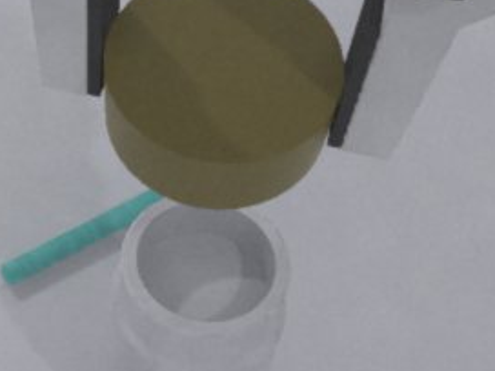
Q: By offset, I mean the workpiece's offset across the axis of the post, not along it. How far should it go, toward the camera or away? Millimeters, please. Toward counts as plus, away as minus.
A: +6 mm
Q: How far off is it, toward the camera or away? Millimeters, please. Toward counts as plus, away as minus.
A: -6 mm
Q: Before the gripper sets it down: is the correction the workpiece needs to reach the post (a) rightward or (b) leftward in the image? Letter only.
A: a
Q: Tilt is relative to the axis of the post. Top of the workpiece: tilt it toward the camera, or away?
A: Away
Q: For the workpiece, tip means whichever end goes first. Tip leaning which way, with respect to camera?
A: Away from the camera.
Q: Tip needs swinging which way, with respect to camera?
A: Toward the camera.
